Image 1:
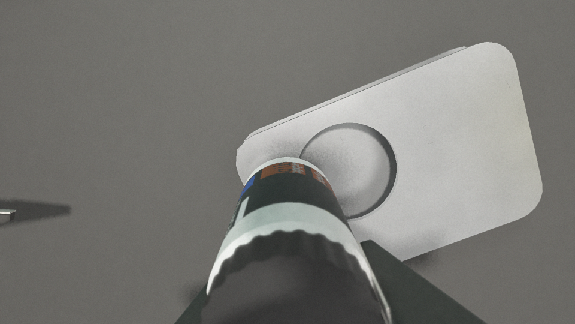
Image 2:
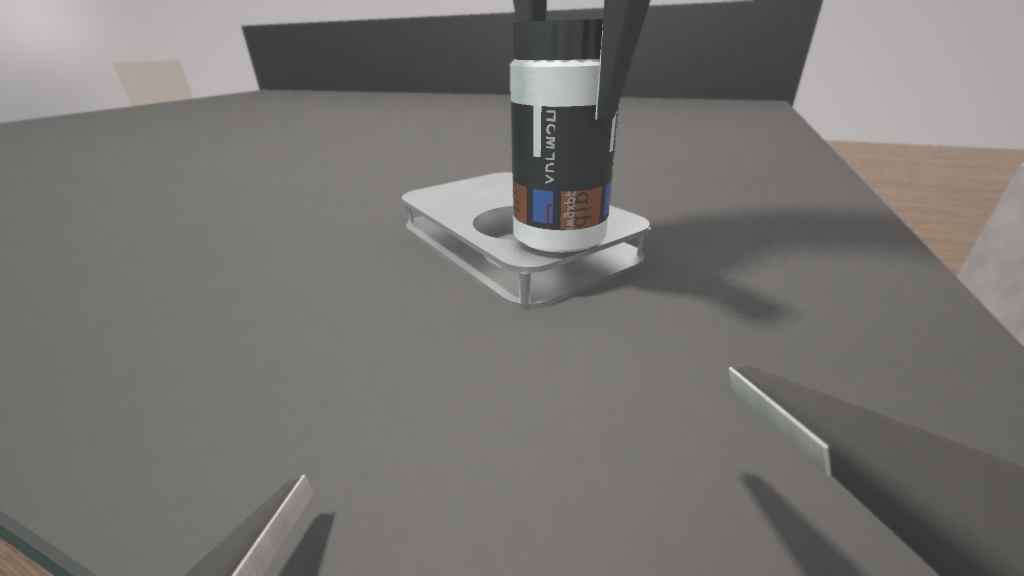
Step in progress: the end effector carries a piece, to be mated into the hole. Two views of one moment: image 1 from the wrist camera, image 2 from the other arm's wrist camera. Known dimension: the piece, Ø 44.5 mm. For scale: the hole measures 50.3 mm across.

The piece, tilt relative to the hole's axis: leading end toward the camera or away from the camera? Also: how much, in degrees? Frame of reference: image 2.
0°
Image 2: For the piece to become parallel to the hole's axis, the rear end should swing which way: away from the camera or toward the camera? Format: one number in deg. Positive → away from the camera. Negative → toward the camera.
0
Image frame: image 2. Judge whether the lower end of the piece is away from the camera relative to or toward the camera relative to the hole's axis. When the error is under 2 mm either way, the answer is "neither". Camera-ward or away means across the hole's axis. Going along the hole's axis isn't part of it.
Toward
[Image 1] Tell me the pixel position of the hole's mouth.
(347, 174)
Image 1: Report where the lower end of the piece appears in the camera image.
(287, 200)
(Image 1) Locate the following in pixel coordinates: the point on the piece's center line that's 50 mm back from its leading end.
(289, 253)
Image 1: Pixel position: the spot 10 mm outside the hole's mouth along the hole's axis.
(351, 180)
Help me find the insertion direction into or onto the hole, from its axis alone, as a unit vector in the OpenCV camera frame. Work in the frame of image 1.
[-0.01, -0.24, 0.97]
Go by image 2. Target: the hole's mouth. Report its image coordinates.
(519, 221)
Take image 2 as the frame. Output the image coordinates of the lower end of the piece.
(559, 234)
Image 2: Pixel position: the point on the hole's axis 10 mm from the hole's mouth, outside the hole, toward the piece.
(519, 203)
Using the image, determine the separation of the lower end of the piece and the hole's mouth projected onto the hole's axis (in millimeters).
2.7 mm
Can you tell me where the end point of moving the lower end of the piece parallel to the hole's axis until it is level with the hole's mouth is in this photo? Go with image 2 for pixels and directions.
(559, 239)
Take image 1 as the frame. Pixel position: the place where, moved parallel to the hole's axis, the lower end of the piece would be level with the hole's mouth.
(287, 198)
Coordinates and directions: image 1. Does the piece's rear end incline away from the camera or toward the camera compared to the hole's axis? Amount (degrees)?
0°
